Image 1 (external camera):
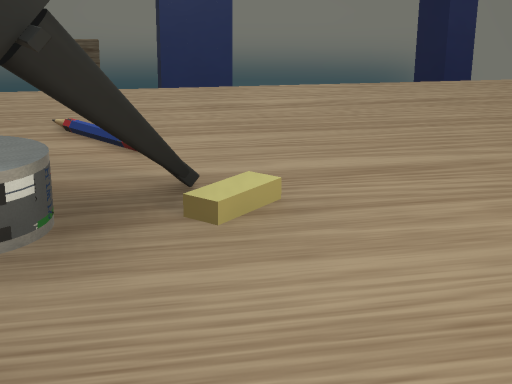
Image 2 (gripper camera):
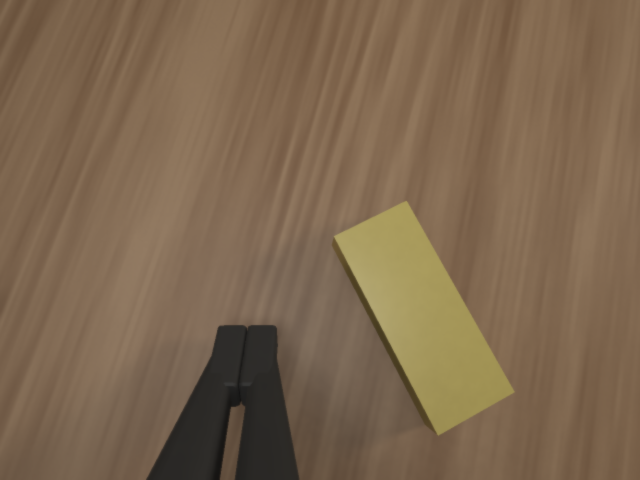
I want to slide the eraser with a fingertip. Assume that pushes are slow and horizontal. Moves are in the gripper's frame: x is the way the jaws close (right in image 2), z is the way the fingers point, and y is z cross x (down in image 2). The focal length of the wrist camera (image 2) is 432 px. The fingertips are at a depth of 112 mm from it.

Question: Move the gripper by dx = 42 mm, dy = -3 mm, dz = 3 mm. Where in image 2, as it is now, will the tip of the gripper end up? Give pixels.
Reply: (407, 318)

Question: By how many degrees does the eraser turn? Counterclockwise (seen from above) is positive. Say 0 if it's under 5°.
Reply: 0

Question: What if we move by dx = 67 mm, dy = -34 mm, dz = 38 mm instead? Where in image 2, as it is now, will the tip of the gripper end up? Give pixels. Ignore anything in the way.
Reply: (486, 154)
